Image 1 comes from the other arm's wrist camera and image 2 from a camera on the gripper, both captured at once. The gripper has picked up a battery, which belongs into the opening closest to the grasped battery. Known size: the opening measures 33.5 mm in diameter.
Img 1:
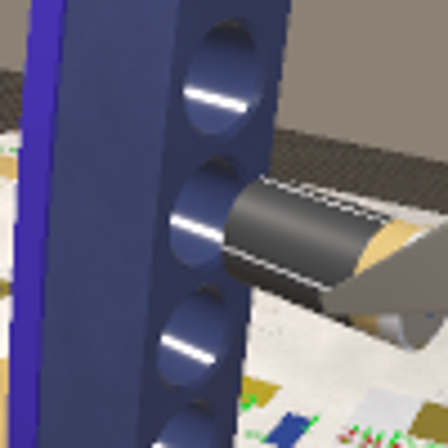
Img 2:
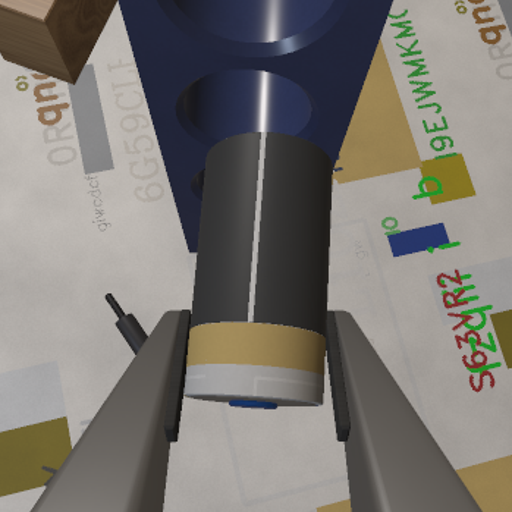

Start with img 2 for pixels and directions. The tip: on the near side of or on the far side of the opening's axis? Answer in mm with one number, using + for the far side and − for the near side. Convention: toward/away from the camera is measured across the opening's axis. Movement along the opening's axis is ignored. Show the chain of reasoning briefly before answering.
Img 2: tip at [269, 166], opening at [247, 118]
Img 1: tip at [256, 228], opening at [211, 215]
Let g be the gap along the axis, d the offset away from img 2's camera, and s the offset to the right in img 2
s ≈ 6.2 mm
In img 2 it looks 11.4 mm out along the axis: 0.83 g + 0.55 d - 0.01 s = 11.4
In img 1 it looks -0.8 mm across the axis (down is positive): 0.92 d - 0.4 s = -0.8
Solving: g = 12.6 mm, d = 1.8 mm
=> 1.8
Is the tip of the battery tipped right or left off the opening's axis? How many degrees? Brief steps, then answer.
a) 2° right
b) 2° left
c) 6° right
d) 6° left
Tip at [269, 166]
50 mm back along its center line: [256, 355]
If it were straight, that would be at [263, 356]
The difference has a component of 6.8 px left
At about 4.14 px/mm, that's 6.8 / 4.14 = 1.6 mm
Its tail end leans asin(1.6 / 50) = 2° that way, so its tip points right
=> a
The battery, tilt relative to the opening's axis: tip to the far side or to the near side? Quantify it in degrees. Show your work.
If it were straight, the battery would be seen about 61° from end-on
It's seen about 62° from end-on
Its tail end leans 62 - 61 = 1° to the far side, so its tip points to the near side
=> near side, 1°
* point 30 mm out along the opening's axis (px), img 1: [292, 244]
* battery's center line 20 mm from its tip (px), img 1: [310, 249]
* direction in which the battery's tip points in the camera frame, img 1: [-0.80, -0.22, 0.56]
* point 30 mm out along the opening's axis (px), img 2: [243, 225]
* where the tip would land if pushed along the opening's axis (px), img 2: [270, 123]
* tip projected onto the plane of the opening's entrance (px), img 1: [224, 216]
